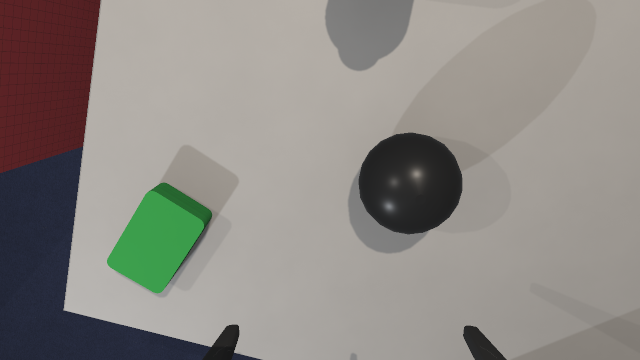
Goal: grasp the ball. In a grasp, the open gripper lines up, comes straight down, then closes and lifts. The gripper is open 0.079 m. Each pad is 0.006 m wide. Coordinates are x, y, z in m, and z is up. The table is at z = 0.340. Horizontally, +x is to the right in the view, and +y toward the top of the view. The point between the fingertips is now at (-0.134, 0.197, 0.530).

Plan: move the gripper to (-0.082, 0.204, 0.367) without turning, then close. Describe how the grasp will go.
It's held firmly, and lifts cleanly.

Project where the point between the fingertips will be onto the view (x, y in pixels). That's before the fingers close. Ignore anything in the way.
(407, 182)
